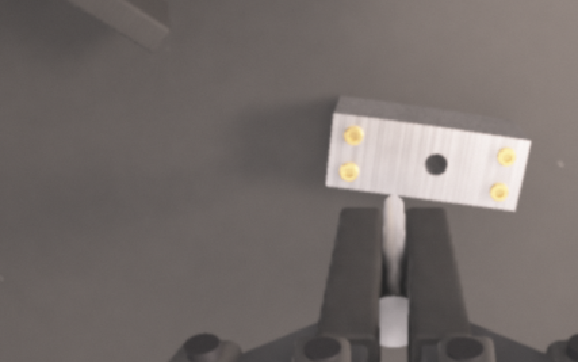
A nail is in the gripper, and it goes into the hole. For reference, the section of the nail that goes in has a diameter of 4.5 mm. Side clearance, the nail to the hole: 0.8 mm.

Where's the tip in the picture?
(393, 194)
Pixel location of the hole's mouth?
(436, 164)
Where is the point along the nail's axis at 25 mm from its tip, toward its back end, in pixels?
(393, 239)
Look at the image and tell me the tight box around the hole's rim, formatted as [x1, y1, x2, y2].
[424, 153, 448, 175]
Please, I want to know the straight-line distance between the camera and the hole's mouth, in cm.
15.2 cm
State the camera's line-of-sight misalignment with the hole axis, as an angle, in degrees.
19
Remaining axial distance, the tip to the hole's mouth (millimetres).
8.9 mm
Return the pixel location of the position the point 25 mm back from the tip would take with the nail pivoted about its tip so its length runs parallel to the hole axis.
(393, 239)
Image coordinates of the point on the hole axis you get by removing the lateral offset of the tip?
(438, 176)
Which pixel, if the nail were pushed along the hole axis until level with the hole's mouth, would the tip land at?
(393, 181)
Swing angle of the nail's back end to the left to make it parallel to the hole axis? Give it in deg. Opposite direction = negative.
0
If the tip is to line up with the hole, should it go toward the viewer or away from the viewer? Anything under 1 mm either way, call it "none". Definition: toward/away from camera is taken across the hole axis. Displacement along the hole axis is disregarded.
Toward
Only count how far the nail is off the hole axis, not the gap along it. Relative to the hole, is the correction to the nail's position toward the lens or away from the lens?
Toward the lens
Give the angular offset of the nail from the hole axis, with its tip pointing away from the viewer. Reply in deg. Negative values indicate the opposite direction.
0
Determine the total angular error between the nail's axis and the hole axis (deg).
0
